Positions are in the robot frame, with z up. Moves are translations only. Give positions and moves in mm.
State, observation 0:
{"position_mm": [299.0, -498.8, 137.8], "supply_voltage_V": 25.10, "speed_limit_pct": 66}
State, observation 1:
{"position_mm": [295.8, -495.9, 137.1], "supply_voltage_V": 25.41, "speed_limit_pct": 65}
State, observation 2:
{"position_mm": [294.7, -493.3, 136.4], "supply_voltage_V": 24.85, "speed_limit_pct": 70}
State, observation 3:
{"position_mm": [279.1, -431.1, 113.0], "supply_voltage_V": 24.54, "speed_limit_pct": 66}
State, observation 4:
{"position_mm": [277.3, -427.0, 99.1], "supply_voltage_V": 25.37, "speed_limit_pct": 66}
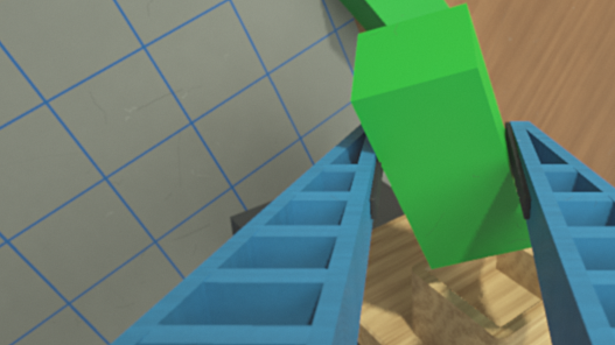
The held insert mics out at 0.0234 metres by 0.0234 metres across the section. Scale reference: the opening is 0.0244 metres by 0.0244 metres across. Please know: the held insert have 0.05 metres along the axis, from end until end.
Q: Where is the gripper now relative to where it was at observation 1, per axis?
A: [-18.5, 68.9, -38.0]
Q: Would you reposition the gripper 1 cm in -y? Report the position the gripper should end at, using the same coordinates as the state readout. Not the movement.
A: [277.3, -437.0, 99.1]
